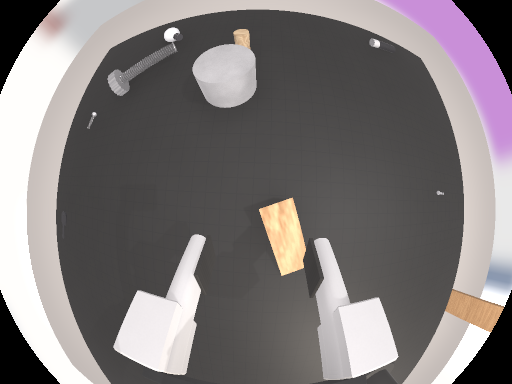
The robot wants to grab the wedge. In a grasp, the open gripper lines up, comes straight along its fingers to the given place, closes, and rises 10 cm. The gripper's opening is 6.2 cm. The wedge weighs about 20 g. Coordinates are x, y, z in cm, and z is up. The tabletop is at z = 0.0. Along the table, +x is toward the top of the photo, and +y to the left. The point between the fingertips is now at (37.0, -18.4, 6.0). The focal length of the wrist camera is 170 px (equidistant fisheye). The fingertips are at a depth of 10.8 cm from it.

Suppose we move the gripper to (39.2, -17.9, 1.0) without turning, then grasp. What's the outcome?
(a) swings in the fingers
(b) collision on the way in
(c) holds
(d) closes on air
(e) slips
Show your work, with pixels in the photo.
Open fingertips: (223, 213) and (287, 215)
Their height above the table: 1.0 cm
Way in: a finger hits the wedge at (288, 234).
Answer: b
